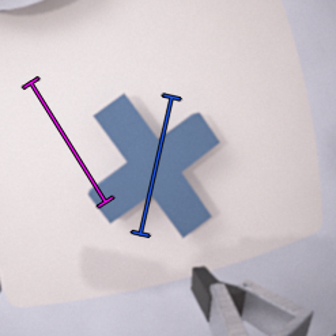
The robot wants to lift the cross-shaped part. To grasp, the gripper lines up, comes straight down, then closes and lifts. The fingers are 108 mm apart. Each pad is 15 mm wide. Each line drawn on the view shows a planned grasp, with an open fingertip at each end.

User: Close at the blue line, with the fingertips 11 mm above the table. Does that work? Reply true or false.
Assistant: true
